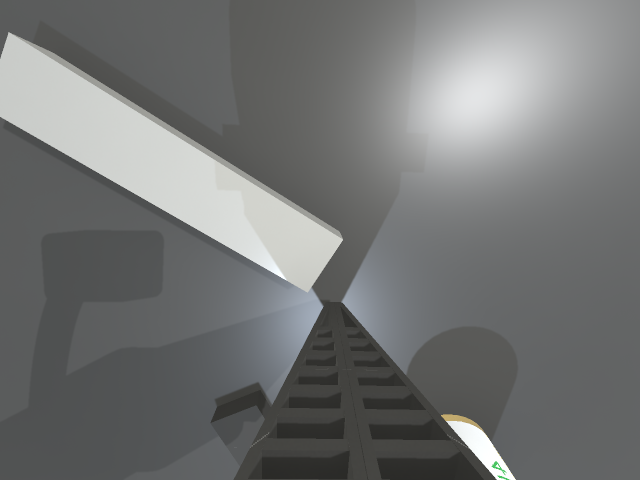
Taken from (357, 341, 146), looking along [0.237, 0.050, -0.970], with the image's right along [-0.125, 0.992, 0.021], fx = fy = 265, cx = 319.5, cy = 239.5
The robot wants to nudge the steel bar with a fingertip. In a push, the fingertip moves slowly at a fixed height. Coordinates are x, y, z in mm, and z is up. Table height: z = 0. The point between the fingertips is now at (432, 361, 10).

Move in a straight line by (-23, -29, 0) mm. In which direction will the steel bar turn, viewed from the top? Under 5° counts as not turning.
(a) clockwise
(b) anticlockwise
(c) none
c

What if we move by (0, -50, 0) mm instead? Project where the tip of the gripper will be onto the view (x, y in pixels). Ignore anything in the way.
(244, 304)
